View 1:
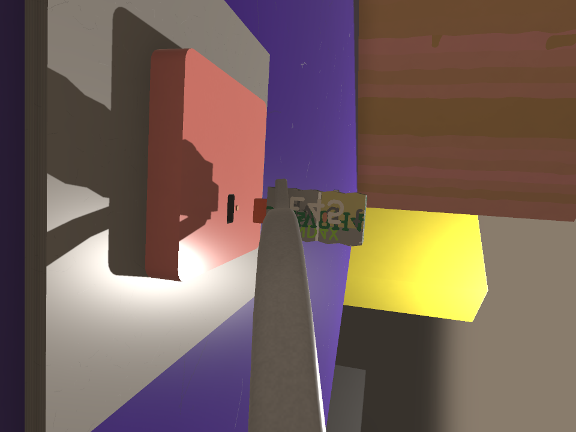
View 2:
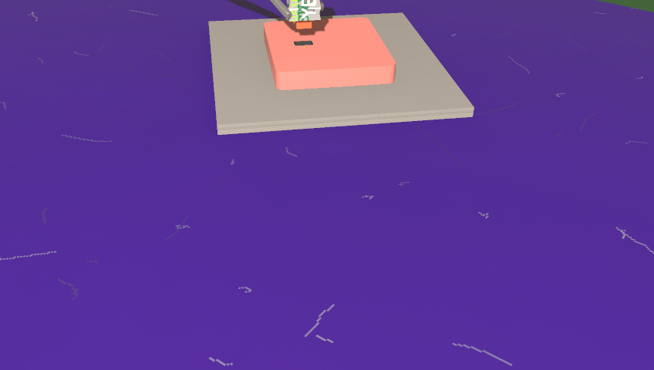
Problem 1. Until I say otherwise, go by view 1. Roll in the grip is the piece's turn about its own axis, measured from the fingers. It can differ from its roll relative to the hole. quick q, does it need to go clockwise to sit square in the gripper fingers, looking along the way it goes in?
no
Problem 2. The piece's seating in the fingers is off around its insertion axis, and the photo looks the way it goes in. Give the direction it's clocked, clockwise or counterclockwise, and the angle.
clockwise, 24°
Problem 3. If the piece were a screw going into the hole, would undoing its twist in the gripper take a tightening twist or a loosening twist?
It would take a loosening twist of 24 degrees.
